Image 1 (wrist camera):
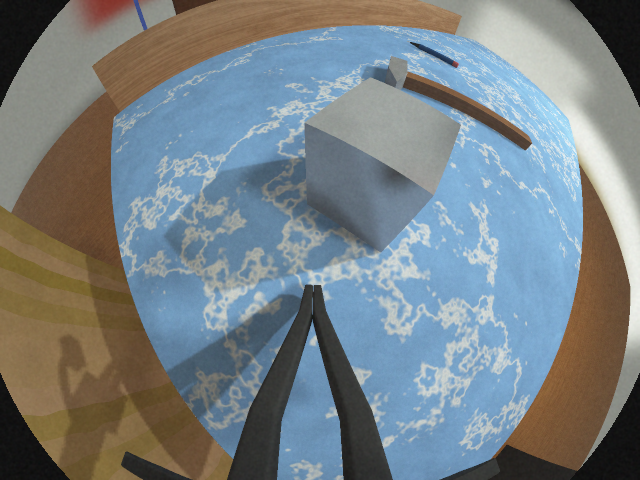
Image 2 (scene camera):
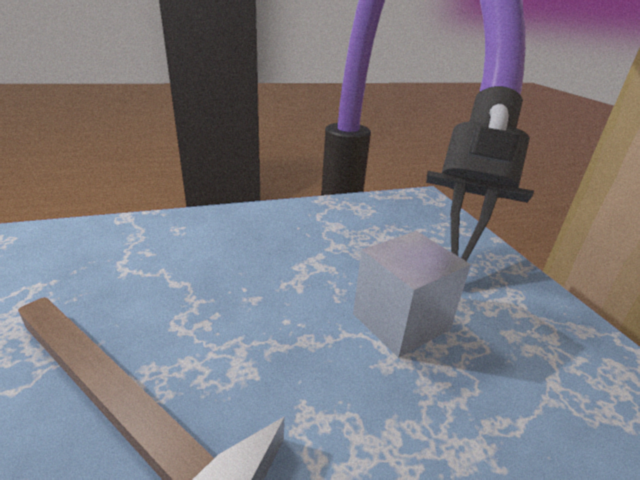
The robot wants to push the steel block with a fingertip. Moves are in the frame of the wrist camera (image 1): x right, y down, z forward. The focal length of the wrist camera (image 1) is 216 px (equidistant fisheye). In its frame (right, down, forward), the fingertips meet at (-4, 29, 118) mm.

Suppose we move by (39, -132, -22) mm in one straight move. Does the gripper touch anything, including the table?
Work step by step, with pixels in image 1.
Path of the gripper's tip: (313, 291) to (379, 66)
Height above the table: 8 mm to 76 mm
After 49 mm, a finger hits the steel block at (348, 196).
Answer: Yes.
